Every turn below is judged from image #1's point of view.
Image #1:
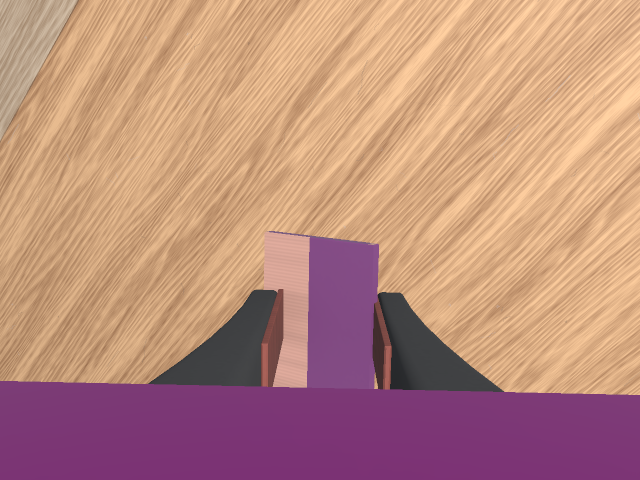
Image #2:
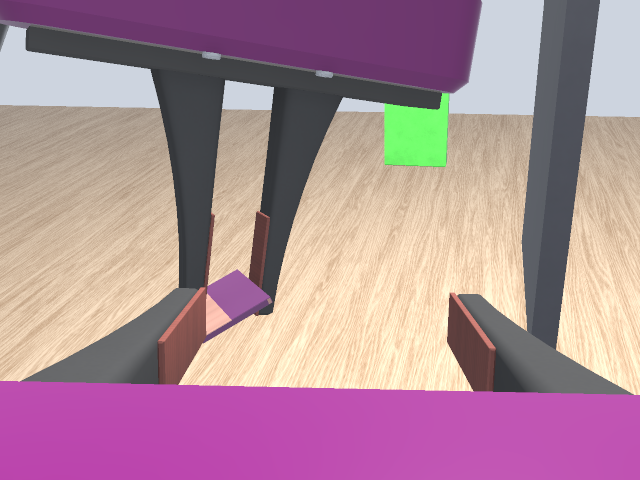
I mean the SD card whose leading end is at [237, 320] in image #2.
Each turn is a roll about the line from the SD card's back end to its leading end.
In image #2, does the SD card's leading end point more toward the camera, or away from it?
toward
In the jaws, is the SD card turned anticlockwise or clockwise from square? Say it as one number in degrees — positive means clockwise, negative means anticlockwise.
+32
